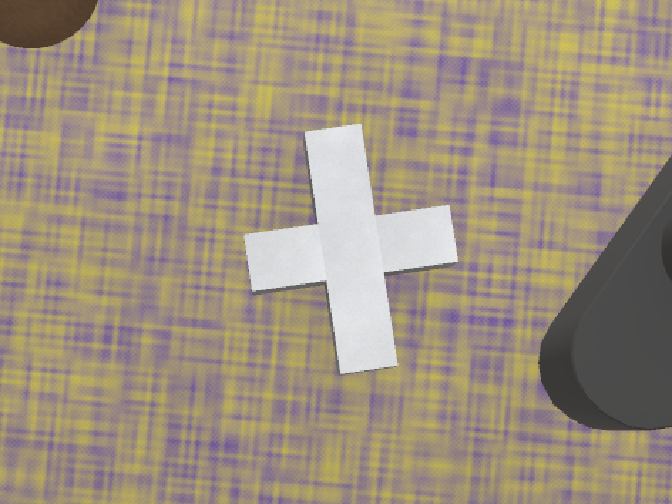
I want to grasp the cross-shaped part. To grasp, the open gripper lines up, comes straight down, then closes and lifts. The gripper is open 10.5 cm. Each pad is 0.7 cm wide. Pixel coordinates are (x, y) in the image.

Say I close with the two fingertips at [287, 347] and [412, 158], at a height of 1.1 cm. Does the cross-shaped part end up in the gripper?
Yes.
